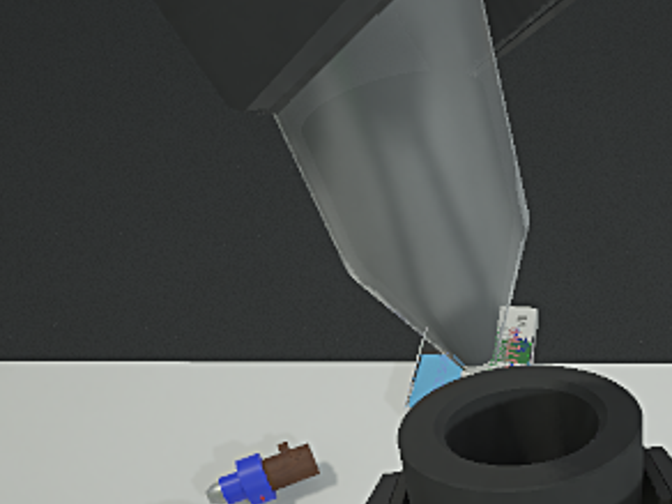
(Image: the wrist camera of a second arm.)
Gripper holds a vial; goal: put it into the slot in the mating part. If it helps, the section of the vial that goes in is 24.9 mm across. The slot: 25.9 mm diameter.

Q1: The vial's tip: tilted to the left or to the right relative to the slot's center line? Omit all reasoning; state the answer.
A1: right

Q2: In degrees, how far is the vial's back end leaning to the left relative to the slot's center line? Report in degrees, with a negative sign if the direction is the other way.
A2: 8.3

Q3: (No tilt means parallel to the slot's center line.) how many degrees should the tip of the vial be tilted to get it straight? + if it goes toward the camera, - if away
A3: +16.1°

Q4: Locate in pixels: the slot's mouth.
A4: [521, 416]

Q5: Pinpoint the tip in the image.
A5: [478, 359]

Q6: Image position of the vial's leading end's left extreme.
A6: [459, 363]

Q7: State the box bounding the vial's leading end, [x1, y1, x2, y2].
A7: [459, 346, 497, 372]

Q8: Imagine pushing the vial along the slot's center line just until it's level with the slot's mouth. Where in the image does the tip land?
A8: [485, 418]

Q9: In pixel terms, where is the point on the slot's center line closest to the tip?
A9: [515, 357]

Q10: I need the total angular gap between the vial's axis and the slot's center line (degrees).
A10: 18.1
